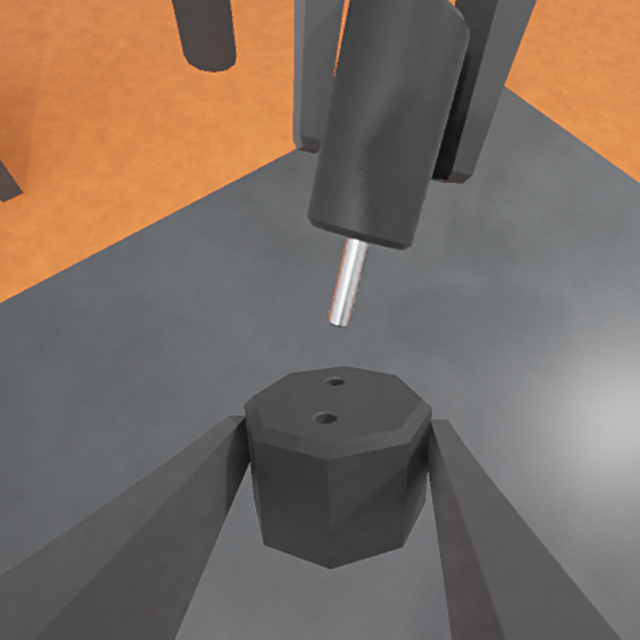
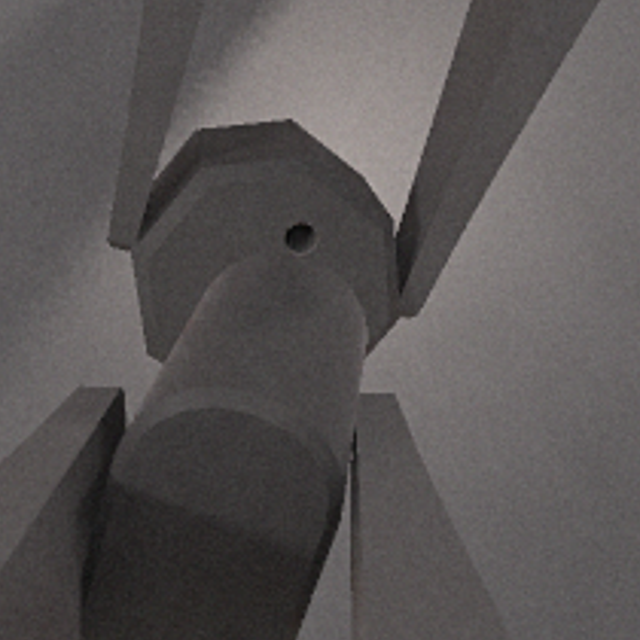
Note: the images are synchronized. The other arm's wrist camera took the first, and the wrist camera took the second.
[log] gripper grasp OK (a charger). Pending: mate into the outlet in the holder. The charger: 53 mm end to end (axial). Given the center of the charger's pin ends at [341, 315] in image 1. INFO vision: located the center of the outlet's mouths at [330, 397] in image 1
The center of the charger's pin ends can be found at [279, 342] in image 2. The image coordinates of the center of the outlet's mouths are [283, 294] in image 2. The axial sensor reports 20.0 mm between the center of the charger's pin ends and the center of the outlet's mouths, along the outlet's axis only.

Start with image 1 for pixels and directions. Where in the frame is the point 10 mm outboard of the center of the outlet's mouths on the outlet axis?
[329, 357]
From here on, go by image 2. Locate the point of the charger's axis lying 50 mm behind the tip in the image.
[201, 570]
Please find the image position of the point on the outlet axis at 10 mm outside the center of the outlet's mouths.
[290, 319]
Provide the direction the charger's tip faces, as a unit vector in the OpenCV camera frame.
[0.06, -0.32, 0.95]
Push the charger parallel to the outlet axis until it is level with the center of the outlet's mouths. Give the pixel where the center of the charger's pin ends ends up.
[266, 289]
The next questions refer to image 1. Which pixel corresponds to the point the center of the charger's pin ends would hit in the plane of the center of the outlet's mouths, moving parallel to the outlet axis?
[342, 398]
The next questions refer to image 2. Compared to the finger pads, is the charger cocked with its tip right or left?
right
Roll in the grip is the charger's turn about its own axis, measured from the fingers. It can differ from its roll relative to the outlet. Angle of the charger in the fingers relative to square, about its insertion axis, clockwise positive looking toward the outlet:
+16°
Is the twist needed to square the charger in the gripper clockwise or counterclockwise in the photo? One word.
counterclockwise
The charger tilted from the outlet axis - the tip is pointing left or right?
right
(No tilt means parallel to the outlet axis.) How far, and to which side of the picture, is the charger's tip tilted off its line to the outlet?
14° to the right
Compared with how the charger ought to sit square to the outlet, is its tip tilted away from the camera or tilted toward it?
Away from the camera
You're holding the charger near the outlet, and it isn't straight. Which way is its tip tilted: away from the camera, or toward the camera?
away
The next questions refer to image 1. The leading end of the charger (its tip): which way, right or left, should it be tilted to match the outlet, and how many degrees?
Right, 14°
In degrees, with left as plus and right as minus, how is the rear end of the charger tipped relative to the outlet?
-14°
